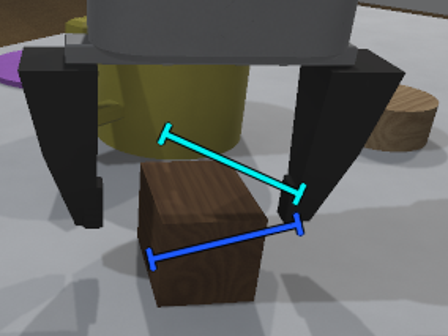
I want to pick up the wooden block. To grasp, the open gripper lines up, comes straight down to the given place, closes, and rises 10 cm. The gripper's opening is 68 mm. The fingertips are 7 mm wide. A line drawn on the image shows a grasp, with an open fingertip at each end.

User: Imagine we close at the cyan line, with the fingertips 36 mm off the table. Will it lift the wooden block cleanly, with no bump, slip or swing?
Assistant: No
